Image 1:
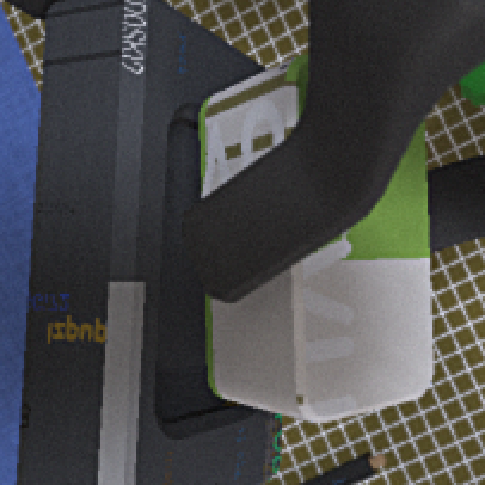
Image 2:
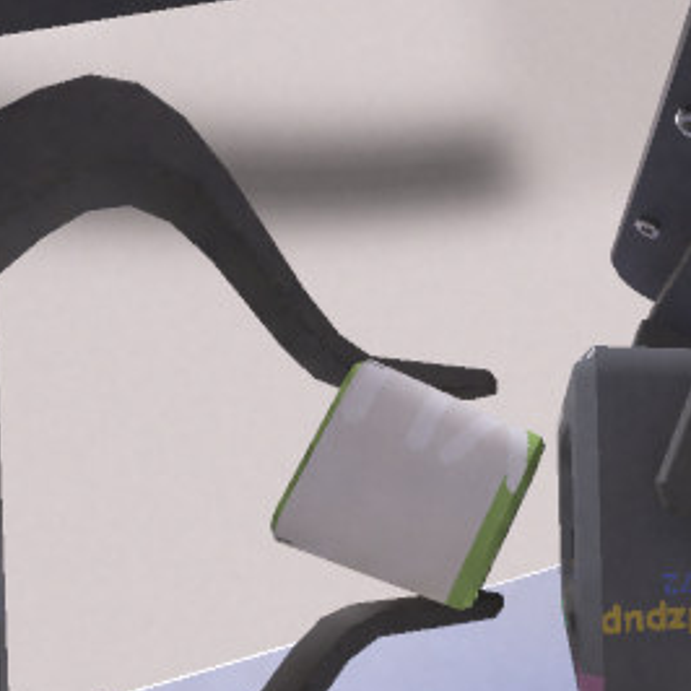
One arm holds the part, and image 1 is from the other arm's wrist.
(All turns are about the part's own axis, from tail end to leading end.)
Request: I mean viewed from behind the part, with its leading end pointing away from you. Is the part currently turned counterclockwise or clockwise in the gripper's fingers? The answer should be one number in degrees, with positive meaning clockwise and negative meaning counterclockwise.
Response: -4

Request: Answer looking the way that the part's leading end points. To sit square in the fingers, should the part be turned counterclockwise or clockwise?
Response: Clockwise

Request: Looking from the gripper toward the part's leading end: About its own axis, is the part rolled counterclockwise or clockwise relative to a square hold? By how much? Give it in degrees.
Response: Counterclockwise, 4 degrees

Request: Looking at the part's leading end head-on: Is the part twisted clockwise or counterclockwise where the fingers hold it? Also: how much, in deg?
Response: Clockwise, 4 degrees
